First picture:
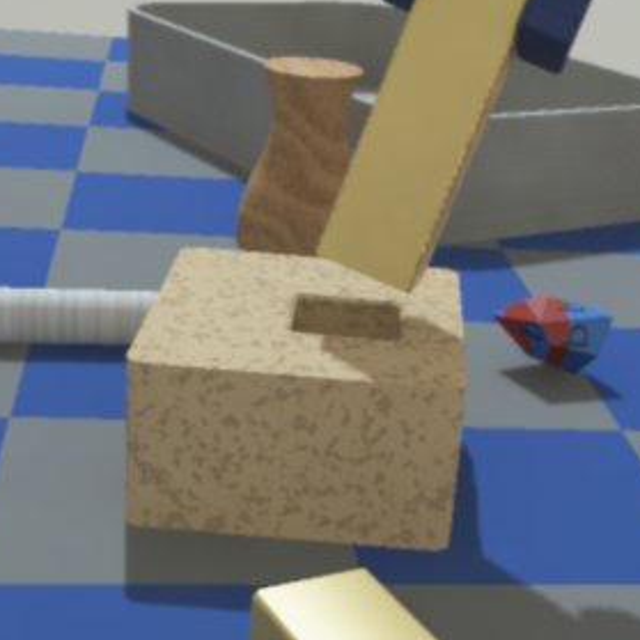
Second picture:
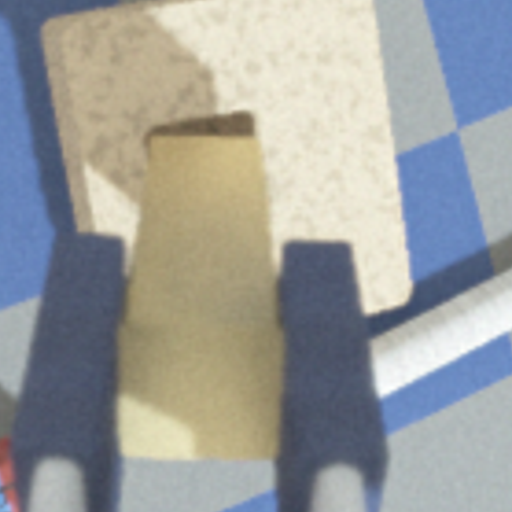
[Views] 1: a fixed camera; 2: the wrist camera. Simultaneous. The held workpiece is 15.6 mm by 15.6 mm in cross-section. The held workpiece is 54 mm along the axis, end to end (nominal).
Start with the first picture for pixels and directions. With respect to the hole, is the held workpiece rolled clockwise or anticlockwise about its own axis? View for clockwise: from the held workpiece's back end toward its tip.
Clockwise
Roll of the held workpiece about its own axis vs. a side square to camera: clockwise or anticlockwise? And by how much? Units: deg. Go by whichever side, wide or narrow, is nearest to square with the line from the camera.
6 degrees clockwise
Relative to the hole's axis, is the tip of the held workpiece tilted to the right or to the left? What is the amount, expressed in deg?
17 degrees left
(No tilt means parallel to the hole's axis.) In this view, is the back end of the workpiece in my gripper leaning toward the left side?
No
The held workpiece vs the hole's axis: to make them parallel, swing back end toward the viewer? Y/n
Yes
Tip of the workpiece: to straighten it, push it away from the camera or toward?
Away
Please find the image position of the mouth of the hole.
(347, 316)
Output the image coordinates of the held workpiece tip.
(369, 268)
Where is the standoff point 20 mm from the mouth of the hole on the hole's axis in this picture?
(356, 193)
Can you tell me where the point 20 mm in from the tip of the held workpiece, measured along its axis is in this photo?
(417, 148)
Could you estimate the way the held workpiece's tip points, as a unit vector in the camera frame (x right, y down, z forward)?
[-0.38, 0.90, 0.22]
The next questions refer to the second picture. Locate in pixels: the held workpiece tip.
(205, 188)
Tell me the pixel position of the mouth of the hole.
(208, 173)
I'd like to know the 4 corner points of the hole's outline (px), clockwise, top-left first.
(144, 130), (253, 107), (270, 215), (164, 240)
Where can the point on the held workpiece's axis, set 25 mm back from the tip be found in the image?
(203, 265)
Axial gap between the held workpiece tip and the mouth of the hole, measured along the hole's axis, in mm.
8.1 mm
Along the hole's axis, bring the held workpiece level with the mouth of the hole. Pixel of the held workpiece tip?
(191, 178)
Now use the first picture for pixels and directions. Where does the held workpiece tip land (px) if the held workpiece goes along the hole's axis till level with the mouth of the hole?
(365, 317)
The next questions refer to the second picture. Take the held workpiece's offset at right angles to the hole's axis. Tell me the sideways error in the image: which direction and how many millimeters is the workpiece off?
Left, 2.8 mm
